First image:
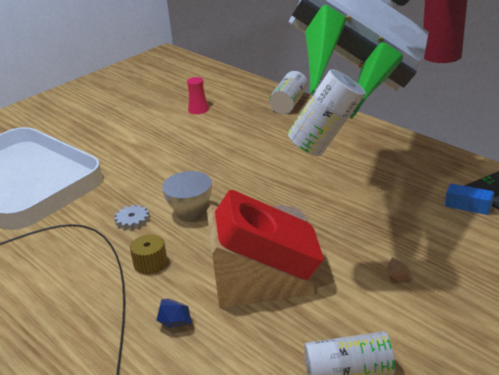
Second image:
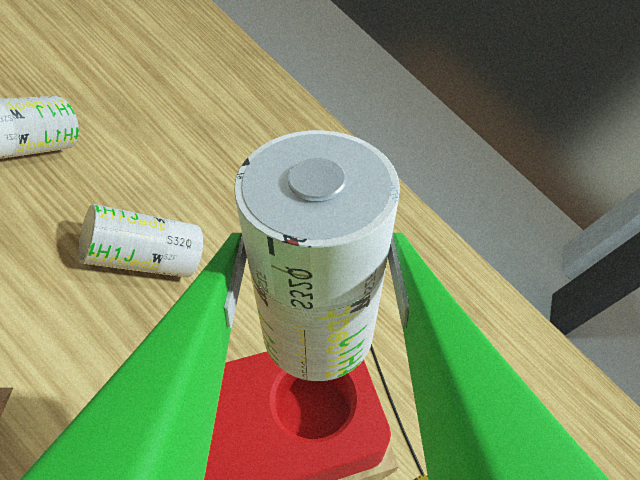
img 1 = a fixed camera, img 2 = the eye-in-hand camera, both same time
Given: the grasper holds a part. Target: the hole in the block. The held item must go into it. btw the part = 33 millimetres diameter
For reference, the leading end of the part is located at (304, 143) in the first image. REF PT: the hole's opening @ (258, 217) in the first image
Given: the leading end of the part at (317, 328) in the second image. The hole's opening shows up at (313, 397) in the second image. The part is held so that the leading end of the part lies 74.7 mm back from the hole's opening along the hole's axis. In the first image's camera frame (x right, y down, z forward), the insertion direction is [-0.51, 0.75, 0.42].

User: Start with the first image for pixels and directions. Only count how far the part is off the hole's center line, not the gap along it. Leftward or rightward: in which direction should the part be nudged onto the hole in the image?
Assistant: Rightward

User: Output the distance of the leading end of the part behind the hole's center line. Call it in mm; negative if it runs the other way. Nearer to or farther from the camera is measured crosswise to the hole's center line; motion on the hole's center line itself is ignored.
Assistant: 7

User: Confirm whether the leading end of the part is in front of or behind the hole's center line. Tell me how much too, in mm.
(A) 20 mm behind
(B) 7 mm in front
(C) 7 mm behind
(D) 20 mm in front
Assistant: C
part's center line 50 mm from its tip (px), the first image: (339, 93)
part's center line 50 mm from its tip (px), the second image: (317, 217)
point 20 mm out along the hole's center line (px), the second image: (312, 378)
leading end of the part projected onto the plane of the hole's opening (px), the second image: (318, 413)
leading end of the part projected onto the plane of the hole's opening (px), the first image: (257, 212)
